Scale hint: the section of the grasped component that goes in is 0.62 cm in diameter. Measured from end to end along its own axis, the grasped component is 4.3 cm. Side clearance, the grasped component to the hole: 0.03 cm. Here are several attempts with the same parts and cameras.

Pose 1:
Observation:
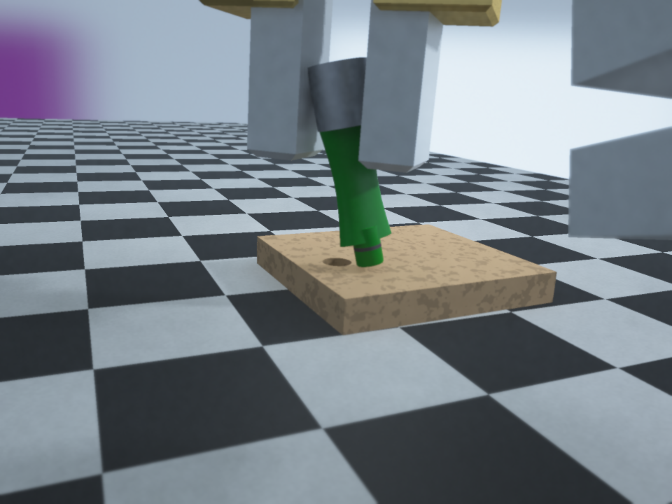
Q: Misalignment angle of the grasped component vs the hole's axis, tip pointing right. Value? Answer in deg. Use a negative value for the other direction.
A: 13
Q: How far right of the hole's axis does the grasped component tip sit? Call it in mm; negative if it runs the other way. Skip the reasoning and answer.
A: 7.6
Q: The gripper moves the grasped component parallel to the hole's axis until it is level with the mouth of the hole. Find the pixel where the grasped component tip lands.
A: (369, 269)
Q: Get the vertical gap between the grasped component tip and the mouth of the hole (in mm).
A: 1.5 mm

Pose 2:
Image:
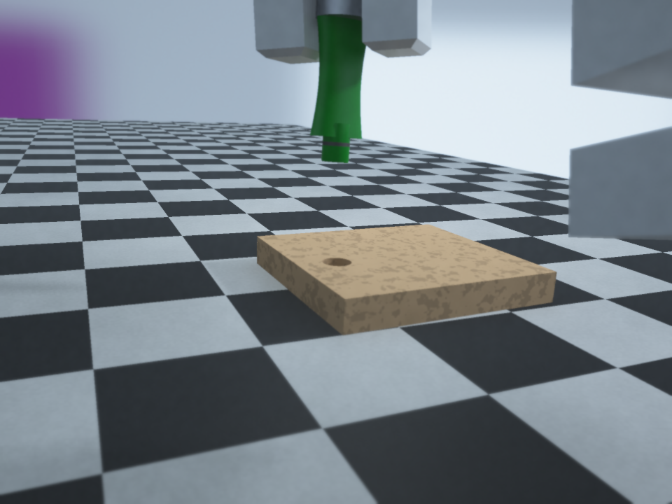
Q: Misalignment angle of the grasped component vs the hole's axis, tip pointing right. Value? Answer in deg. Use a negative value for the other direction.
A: -1
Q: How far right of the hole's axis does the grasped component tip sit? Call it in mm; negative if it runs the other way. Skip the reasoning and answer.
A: -1.5
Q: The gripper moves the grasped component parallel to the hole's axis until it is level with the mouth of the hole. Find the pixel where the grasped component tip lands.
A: (330, 258)
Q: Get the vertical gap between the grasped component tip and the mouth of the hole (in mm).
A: 22.8 mm

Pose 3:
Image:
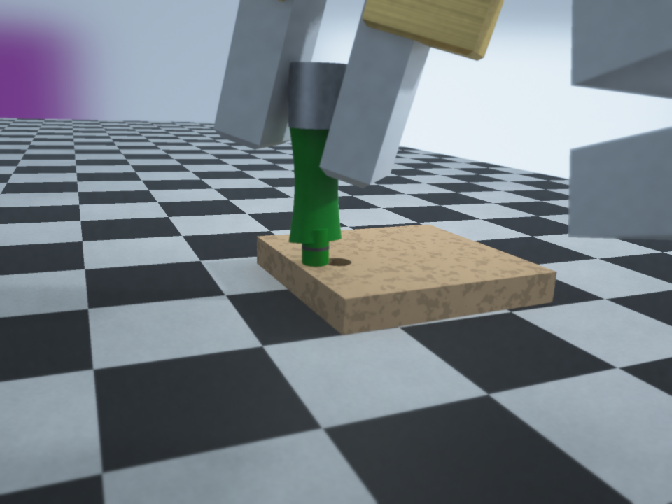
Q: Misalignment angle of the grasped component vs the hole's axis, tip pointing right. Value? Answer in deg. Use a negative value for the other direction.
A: 1
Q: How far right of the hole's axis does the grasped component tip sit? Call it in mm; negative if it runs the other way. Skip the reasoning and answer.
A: -5.0
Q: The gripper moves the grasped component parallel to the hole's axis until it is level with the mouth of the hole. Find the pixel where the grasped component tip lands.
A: (315, 264)
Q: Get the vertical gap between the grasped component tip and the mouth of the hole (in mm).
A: 0.2 mm

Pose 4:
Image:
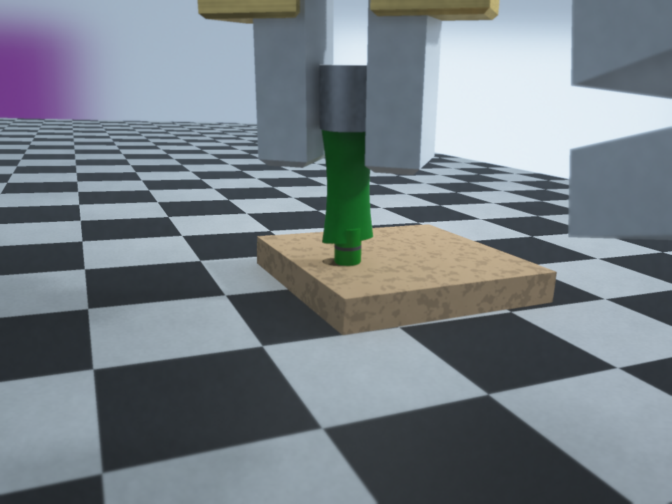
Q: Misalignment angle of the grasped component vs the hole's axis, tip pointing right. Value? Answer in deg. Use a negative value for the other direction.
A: 2
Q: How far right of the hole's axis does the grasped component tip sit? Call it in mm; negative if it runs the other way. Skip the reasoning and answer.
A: 2.5
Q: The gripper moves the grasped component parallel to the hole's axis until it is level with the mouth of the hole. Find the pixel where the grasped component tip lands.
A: (347, 263)
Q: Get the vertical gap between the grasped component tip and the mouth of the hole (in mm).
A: 0.4 mm

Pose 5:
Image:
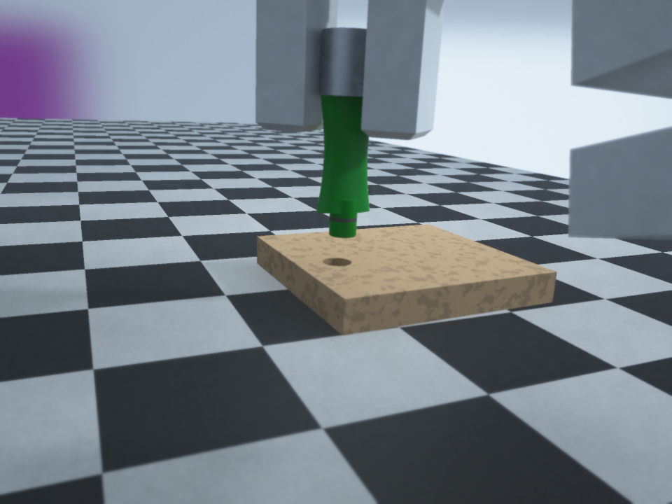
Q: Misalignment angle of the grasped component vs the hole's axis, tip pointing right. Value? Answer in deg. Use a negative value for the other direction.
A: 0
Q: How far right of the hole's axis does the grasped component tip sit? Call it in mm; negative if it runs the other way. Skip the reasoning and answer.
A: 1.0
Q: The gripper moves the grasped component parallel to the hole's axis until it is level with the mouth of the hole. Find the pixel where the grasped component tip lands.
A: (341, 264)
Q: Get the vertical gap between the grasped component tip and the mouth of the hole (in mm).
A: 6.9 mm

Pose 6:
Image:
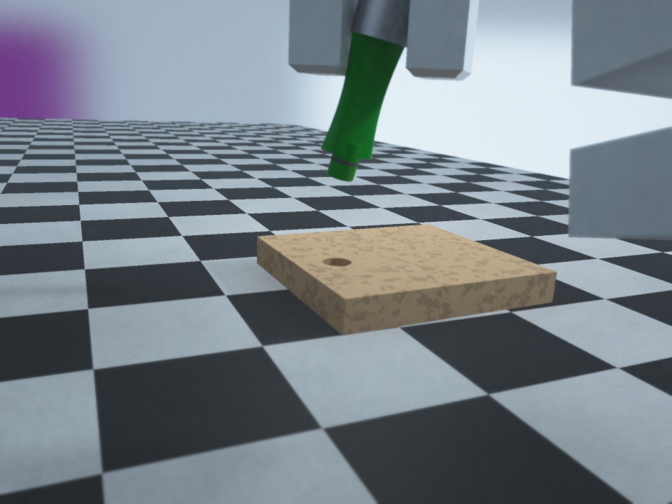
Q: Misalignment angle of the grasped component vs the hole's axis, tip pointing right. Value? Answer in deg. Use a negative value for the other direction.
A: -13
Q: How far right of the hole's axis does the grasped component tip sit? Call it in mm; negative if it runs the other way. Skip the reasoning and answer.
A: -0.2
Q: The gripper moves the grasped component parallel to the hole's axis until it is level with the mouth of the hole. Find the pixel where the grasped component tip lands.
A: (336, 260)
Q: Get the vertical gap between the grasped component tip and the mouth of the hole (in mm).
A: 19.5 mm
